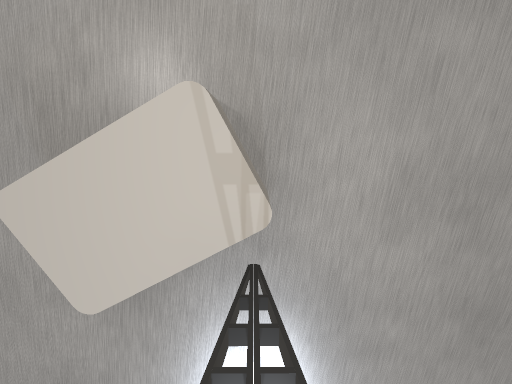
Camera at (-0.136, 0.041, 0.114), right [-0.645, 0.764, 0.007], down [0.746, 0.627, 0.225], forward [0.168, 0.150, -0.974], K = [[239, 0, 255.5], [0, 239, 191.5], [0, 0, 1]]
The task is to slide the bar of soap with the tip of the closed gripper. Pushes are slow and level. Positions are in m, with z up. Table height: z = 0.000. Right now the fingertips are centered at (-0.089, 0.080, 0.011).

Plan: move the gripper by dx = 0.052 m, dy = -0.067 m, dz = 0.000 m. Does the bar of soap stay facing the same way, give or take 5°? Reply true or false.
false
